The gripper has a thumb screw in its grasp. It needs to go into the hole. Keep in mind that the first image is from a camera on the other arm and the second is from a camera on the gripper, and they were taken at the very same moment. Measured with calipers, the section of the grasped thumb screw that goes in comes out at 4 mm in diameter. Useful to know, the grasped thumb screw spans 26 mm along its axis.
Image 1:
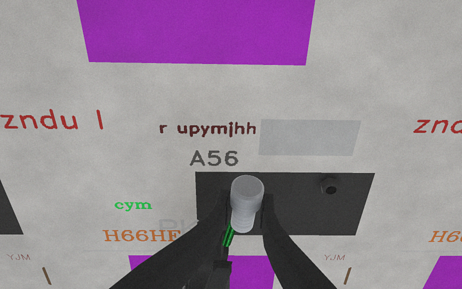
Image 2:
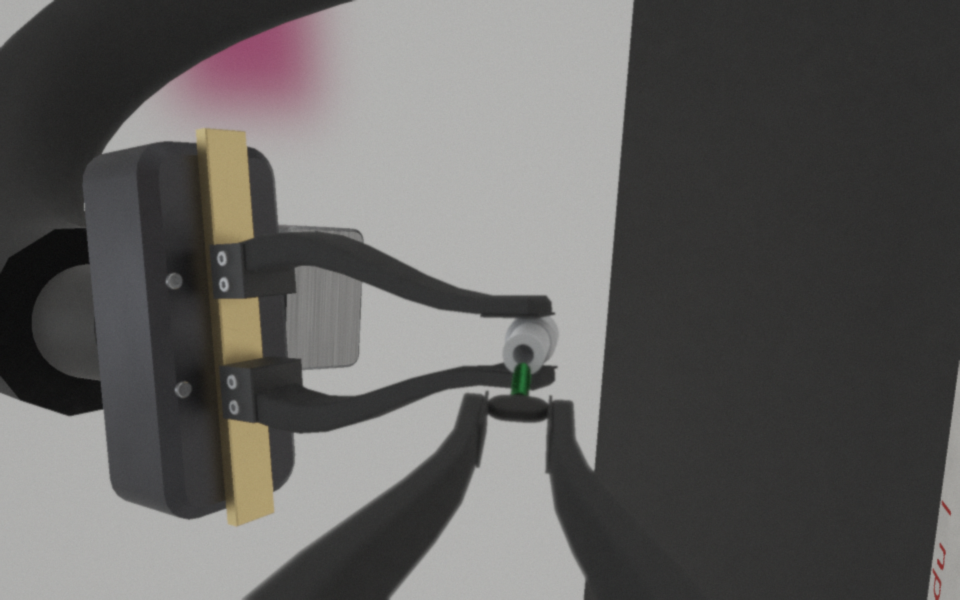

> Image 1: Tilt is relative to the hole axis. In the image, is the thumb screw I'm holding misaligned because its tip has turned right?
Yes
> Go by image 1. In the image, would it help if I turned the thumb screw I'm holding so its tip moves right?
No
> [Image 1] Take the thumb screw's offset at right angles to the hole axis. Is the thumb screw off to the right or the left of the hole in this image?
The left
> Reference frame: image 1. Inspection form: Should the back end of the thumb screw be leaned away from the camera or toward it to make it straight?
The back end should be leaned 4° toward the camera.
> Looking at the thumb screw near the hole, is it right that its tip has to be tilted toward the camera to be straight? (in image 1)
No
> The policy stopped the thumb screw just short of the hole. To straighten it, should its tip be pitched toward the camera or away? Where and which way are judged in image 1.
Its tip should be pitched away from the camera.
